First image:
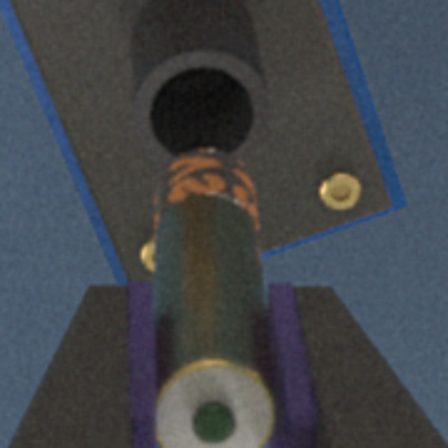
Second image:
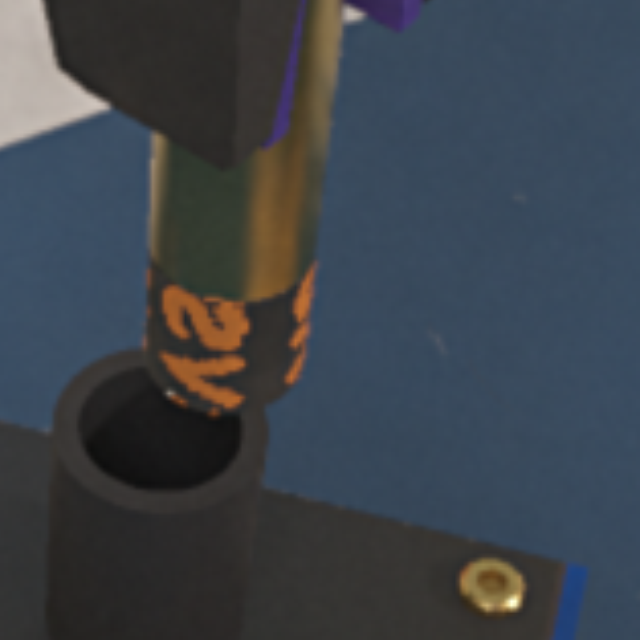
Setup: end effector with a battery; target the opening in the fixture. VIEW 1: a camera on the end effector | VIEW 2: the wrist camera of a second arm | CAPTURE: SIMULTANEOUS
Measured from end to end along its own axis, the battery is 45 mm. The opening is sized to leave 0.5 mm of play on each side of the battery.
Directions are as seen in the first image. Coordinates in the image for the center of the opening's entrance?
(201, 115)
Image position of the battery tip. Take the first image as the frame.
(205, 193)
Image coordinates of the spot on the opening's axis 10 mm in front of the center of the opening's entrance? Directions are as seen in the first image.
(206, 152)
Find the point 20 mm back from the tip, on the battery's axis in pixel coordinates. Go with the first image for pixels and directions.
(208, 282)
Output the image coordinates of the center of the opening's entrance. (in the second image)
(160, 427)
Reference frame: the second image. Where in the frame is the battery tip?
(223, 356)
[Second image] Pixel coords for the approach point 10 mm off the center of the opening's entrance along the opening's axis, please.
(169, 331)
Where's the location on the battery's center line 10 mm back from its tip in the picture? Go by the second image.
(231, 252)
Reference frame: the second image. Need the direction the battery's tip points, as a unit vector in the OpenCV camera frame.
[-0.01, 0.64, 0.77]
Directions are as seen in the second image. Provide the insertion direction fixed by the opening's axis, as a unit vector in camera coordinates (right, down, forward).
[-0.04, 0.66, 0.75]
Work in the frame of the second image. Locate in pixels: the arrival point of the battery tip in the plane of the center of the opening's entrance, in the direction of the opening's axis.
(212, 458)
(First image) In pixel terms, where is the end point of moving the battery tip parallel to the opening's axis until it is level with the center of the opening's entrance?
(201, 151)
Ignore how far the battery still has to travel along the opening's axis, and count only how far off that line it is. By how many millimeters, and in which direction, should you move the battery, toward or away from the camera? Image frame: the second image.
2.3 mm away from the camera
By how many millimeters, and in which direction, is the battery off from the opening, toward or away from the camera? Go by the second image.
2.3 mm toward the camera
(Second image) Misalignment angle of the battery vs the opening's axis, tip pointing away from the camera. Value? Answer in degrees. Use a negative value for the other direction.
1
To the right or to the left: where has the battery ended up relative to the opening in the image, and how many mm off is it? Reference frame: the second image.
To the right, 3.8 mm
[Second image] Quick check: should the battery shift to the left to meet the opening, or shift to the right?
It should shift to the left.
